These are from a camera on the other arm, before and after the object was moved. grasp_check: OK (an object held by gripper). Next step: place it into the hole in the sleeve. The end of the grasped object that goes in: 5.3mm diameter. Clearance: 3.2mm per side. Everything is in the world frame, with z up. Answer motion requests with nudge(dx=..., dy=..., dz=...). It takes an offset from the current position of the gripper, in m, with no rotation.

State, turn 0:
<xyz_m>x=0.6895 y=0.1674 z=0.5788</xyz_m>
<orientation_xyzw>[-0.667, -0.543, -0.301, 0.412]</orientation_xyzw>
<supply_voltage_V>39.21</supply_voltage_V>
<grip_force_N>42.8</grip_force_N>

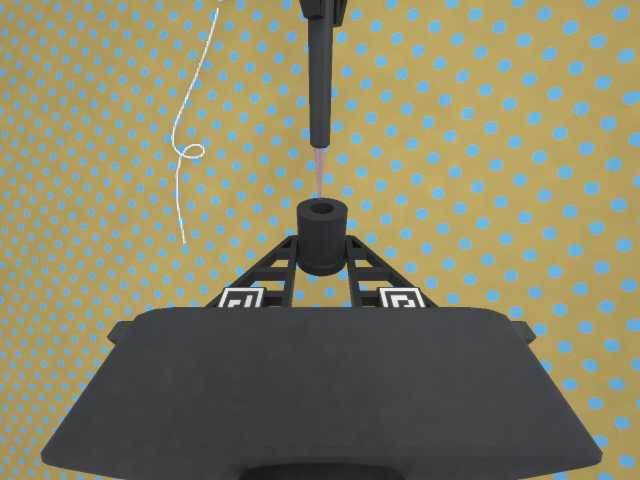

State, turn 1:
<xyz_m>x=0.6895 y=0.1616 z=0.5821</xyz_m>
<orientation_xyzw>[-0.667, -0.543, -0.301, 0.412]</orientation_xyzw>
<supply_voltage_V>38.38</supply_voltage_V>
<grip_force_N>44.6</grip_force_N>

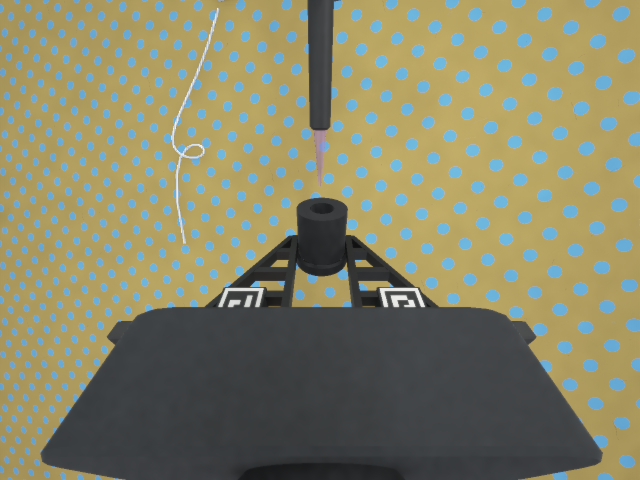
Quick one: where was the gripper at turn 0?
x=0.6895 y=0.1674 z=0.5788
